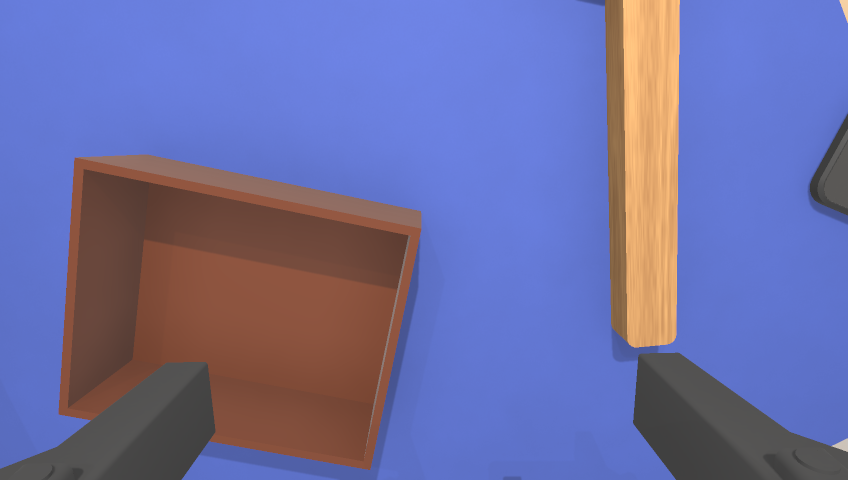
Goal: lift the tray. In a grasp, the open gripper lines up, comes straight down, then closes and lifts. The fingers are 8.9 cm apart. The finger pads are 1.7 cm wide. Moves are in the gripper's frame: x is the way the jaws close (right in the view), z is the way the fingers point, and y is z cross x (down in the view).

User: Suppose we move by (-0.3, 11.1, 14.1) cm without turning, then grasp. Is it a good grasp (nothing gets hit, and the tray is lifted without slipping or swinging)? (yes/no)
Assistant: no

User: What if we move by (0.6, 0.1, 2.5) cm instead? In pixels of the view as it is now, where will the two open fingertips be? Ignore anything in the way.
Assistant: (275, 351) and (613, 344)

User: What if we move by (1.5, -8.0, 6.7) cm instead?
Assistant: (323, 52) and (605, 47)
